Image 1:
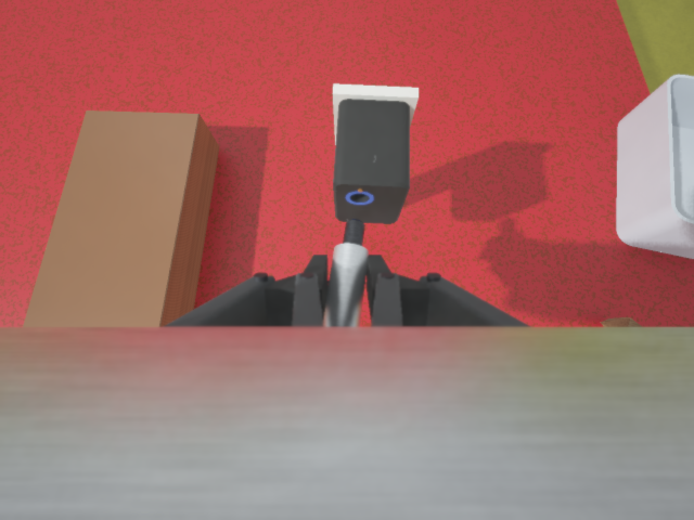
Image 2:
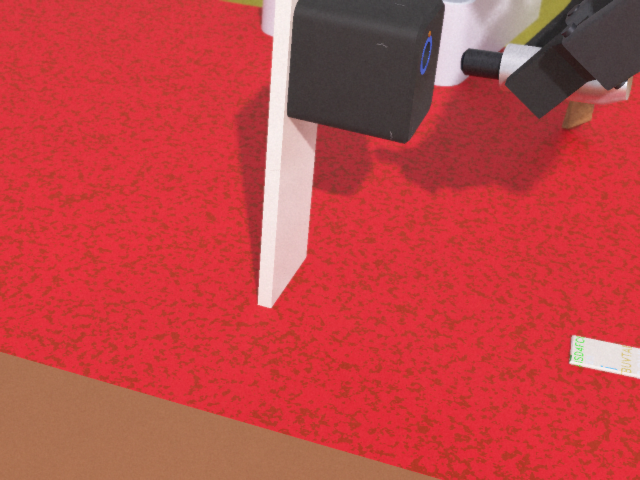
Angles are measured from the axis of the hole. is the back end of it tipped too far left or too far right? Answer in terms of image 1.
left

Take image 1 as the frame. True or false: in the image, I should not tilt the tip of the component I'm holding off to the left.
False

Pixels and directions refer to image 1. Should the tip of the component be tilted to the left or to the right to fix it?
The tip should be tilted to the left.

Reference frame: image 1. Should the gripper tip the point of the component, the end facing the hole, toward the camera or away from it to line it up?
Toward the camera

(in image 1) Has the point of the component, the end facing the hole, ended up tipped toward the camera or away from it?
Away from it

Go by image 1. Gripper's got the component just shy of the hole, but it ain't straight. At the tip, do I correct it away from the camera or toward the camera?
Toward

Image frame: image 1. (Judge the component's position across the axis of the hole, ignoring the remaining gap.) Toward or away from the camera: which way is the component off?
Toward the camera

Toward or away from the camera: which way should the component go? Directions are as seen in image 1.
Away from the camera

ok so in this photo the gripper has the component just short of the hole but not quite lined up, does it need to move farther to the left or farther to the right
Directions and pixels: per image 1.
farther to the right
